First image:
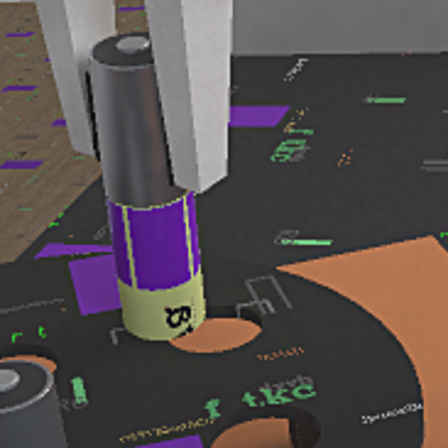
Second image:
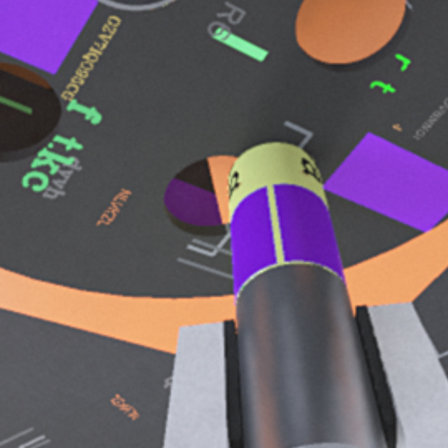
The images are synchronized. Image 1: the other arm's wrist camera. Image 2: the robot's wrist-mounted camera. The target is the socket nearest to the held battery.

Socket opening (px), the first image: [214, 328]
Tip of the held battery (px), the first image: [164, 317]
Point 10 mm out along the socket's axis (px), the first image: [208, 287]
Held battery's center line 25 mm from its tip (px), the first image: [152, 221]
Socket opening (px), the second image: [216, 197]
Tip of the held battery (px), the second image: [273, 180]
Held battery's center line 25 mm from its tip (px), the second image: [286, 267]
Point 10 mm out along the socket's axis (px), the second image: [224, 232]
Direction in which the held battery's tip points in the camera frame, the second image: [-0.05, -0.51, 0.86]
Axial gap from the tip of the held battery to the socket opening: 0.001 m
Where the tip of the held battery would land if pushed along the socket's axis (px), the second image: [272, 175]
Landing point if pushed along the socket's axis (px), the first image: [165, 322]
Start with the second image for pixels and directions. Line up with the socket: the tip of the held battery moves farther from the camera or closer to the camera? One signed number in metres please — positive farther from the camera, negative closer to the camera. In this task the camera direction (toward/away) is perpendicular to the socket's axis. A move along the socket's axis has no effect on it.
+0.002
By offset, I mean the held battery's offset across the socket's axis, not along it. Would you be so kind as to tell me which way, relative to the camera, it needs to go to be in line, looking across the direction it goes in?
Away from the camera
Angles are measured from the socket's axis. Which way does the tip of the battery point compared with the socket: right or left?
Right
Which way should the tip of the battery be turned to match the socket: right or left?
Left
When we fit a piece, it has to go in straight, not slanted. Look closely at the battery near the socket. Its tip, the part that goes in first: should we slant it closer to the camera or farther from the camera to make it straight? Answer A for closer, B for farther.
A
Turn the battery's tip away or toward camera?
toward
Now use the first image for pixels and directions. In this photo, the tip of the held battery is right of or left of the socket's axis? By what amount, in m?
0.011 m left
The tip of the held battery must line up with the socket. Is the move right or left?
Right
